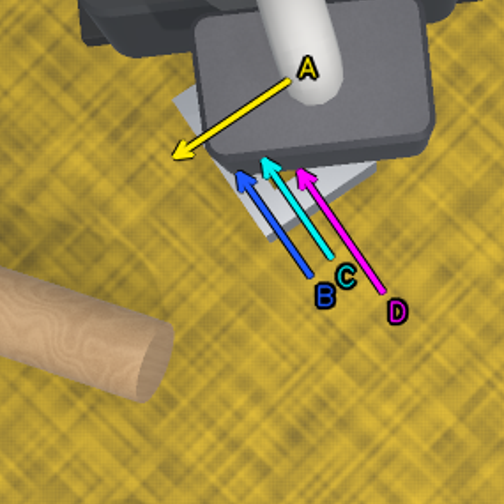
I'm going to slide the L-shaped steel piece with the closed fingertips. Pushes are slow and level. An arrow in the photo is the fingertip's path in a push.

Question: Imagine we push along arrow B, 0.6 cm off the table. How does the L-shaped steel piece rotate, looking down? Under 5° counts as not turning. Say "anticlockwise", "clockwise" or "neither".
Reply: clockwise
